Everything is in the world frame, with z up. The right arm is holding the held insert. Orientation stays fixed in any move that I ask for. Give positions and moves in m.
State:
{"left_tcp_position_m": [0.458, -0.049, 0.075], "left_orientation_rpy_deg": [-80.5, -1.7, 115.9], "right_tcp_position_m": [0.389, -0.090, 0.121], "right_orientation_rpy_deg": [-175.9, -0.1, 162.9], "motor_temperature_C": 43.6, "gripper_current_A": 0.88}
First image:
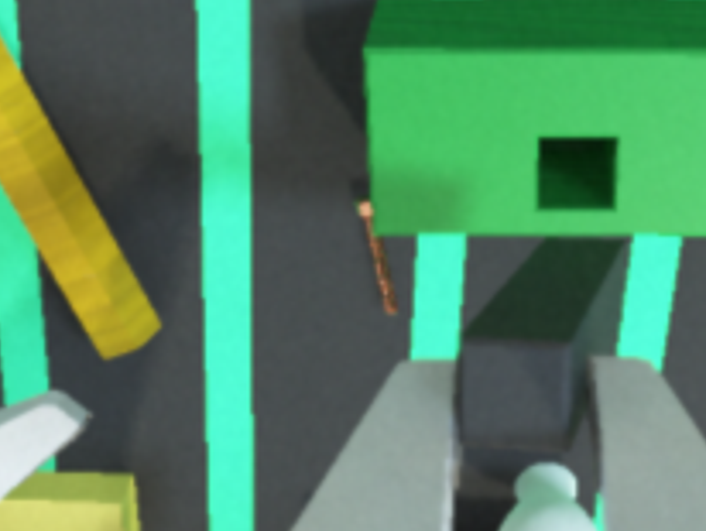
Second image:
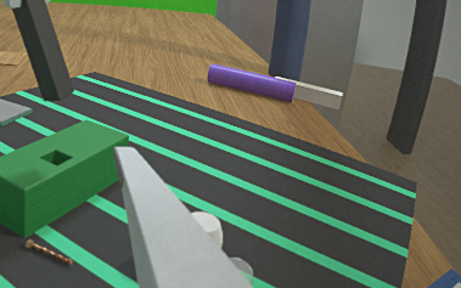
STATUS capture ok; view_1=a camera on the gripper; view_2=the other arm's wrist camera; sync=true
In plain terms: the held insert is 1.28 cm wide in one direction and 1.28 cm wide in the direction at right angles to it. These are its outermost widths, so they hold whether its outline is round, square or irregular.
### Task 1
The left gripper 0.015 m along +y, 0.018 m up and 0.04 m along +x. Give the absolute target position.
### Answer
[0.498, -0.034, 0.093]
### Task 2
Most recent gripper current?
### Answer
0.88 A
